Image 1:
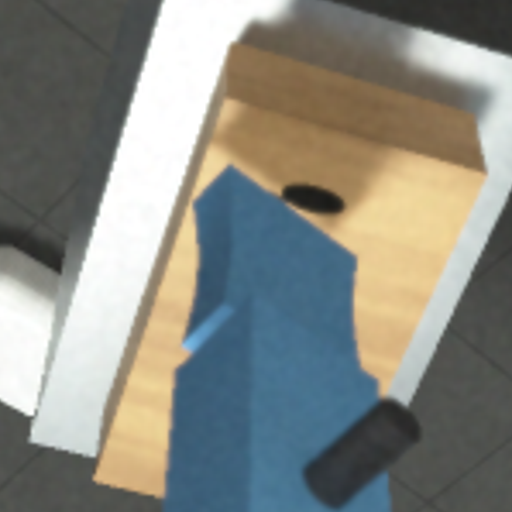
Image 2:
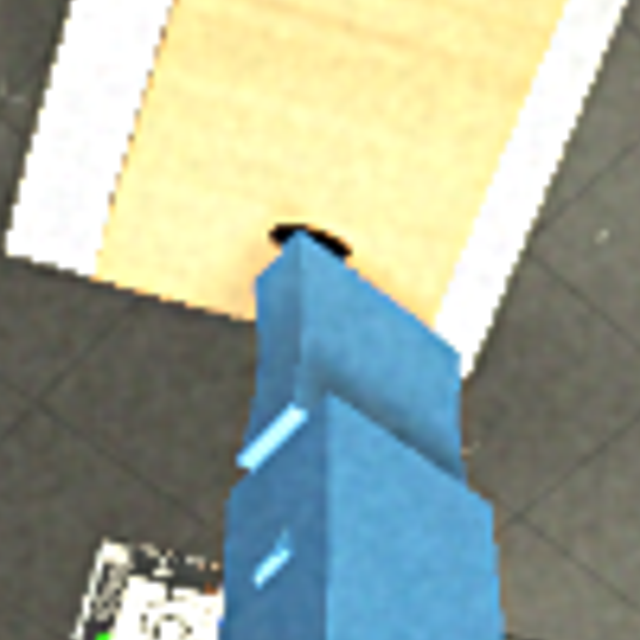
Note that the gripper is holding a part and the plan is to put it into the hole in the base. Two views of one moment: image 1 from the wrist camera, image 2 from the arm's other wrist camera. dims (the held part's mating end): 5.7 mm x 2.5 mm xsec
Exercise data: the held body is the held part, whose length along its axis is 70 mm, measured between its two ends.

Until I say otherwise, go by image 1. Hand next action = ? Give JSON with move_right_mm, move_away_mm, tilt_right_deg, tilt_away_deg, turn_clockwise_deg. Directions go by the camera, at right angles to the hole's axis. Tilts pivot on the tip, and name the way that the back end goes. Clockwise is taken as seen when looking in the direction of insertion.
{"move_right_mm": 3.4, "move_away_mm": 1.6, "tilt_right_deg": 0, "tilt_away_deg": 0, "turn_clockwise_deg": -22}
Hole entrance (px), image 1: (313, 199)
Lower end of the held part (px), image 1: (276, 199)
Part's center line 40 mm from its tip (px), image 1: (277, 493)
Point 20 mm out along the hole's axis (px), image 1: (318, 325)
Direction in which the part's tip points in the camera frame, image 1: [-0.02, -0.58, 0.82]
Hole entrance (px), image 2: (310, 243)
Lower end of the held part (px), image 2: (358, 278)
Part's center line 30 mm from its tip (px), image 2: (360, 536)
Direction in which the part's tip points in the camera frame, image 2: [-0.02, -0.58, 0.82]
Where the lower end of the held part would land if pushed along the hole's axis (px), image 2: (358, 261)
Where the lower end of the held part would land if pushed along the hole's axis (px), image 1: (276, 185)
